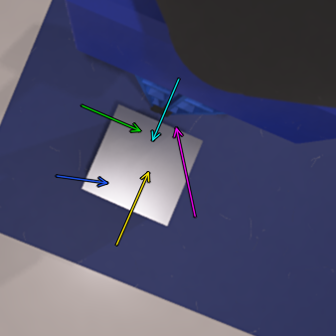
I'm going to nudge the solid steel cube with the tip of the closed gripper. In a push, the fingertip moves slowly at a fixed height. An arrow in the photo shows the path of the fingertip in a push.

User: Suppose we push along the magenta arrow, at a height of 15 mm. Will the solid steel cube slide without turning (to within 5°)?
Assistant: No.
